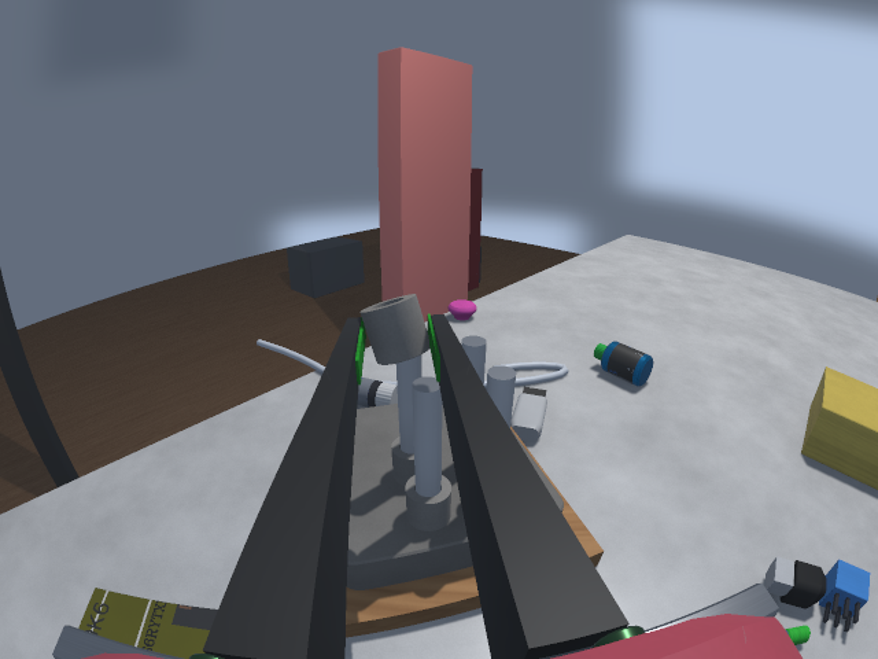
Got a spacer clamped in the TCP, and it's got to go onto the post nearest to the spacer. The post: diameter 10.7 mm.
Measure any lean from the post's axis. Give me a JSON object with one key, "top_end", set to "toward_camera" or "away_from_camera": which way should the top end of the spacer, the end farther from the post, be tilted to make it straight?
{"top_end": "toward_camera"}
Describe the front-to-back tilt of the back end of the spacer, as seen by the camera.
Leaning away from the camera
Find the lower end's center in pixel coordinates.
[404, 354]
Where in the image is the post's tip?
[427, 384]
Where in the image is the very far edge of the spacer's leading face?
[406, 347]
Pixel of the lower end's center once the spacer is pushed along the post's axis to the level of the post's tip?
[405, 385]
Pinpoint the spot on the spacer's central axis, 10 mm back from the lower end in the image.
[395, 326]
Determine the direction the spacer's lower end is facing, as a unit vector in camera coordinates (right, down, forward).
[0.28, 0.94, 0.20]
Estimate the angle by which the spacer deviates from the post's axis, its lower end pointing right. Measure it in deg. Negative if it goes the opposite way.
+16
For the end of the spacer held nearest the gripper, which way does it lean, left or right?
left
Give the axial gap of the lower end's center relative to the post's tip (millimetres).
12.2
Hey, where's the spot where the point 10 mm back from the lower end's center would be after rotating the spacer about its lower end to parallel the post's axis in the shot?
[403, 326]
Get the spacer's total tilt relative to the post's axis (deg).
20
